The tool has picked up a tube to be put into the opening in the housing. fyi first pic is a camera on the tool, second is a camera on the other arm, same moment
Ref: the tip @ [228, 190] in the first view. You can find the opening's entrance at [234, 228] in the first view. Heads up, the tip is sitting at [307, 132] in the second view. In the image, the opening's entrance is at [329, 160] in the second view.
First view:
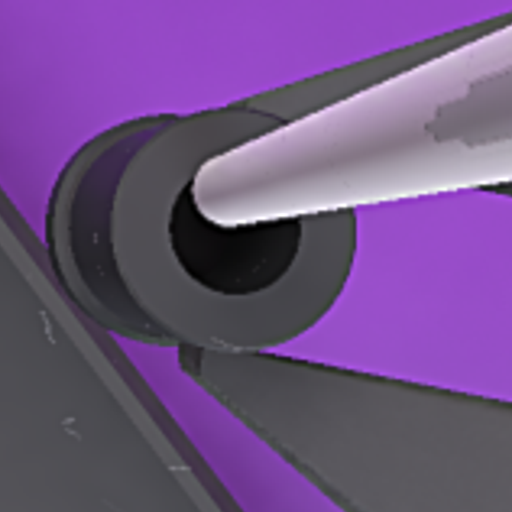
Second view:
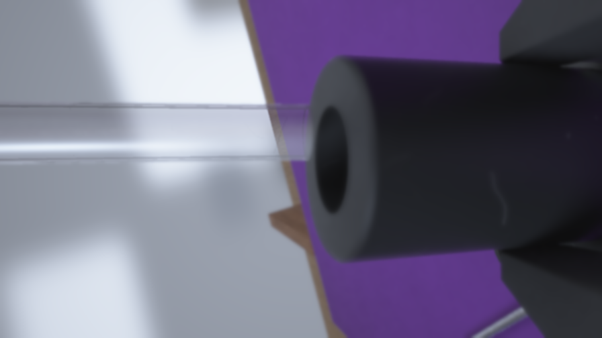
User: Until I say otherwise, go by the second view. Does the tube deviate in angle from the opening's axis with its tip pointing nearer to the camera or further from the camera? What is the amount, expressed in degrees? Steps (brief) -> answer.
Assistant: Tip at [307, 132]
20 mm back along its center line: [110, 132]
If it were straight, that would be at [106, 132]
The difference has a component of 3.9 px further from the camera
At about 2.76 px/mm, that's 3.9 / 2.76 = 1.4 mm
Its tail end leans asin(1.4 / 20) = 4° that way, so its tip points nearer to the camera
Answer: Nearer, 4 degrees
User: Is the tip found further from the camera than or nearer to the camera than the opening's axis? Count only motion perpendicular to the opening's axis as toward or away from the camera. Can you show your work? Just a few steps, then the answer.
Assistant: The second view: tip at [307, 132], opening at [329, 160]
The first view: tip at [228, 190], opening at [234, 228]
Let g be the gap along the axis, d the offset away from the second view's camera, and s the offset downward in the second view
s ≈ -3.0 mm
In the second view it looks 2.3 mm out along the axis: 0.95 g + 0.31 d + 0.01 s = 2.3
In the first view it looks -0.4 mm out along the axis: 0.21 g - 0.95 d - 0.24 s = -0.4
Solving: g = 1.9 mm, d = 1.6 mm
Answer: Further
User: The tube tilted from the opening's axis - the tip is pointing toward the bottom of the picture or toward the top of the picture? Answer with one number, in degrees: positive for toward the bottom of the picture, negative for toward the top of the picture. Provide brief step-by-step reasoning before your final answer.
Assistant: Tip at [307, 132]
20 mm back along its center line: [110, 132]
If it were straight, that would be at [106, 132]
The difference has a component of 0.5 px toward the top of the picture
At about 10.25 px/mm, that's 0.5 / 10.25 = 0.0 mm
Its tail end leans asin(0.0 / 20) = 0° that way
Answer: 0
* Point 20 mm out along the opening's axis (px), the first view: [291, 228]
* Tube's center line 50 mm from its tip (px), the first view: [349, 154]
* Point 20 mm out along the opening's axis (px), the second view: [125, 164]
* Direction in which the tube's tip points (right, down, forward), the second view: [0.99, -0.02, 0.17]
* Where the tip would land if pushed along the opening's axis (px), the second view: [324, 132]
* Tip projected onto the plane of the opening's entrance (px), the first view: [223, 190]
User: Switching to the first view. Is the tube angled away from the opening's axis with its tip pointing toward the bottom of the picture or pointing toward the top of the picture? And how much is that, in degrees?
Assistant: Down, 1 degree
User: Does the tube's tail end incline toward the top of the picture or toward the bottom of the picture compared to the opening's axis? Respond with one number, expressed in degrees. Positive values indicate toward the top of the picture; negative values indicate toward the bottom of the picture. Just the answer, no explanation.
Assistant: 1
